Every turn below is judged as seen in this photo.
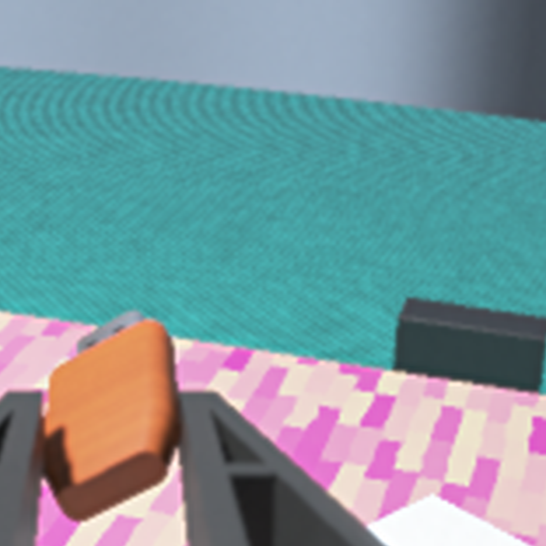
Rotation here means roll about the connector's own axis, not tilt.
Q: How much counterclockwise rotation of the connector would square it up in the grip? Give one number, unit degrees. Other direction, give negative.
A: -31
